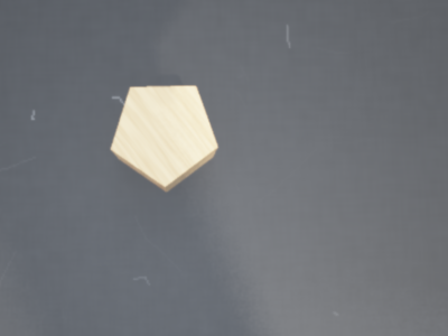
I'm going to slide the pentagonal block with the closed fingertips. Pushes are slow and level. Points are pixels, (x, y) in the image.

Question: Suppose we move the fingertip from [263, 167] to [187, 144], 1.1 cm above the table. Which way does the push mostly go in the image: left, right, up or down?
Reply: left

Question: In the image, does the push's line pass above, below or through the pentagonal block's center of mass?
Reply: Through it

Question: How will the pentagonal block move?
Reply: It slides along with almost no turn.
